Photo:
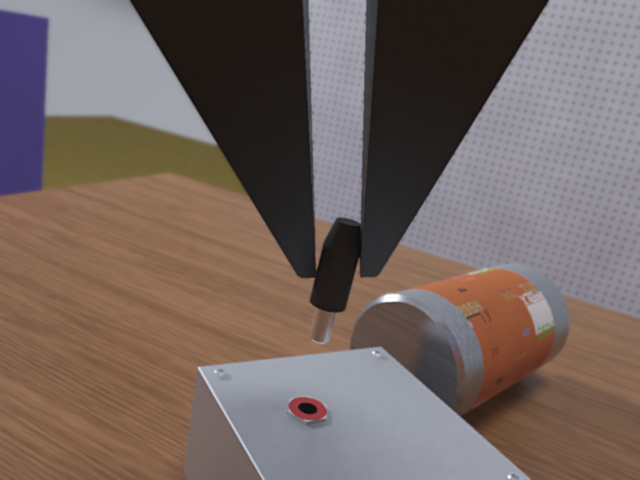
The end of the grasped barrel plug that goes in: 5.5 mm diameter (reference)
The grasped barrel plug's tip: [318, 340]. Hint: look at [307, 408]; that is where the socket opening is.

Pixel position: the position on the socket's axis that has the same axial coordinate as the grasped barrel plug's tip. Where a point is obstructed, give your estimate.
[322, 339]

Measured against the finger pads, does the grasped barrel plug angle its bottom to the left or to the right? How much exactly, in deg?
left, 14 deg

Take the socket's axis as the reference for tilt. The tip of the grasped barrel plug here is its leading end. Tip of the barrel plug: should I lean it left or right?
Right.

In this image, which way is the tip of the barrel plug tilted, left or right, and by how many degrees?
Left, 2 degrees

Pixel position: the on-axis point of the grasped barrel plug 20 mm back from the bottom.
[335, 273]

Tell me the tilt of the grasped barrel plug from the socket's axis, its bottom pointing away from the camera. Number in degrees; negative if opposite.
-1

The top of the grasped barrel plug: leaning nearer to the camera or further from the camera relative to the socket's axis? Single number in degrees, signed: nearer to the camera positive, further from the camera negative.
-1

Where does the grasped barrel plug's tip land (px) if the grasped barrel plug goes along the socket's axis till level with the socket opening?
[304, 409]

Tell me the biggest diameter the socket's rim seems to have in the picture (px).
20 px

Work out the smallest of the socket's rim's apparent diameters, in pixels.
12 px

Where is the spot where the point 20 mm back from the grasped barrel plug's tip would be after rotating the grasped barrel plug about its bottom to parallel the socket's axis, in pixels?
[332, 273]

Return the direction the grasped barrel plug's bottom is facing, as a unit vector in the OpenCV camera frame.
[-0.22, 0.93, 0.29]

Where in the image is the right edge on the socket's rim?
[317, 410]

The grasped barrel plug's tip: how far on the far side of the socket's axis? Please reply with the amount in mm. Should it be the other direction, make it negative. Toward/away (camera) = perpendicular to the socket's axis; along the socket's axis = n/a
-0.9

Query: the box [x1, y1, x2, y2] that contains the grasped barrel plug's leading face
[311, 336, 325, 343]
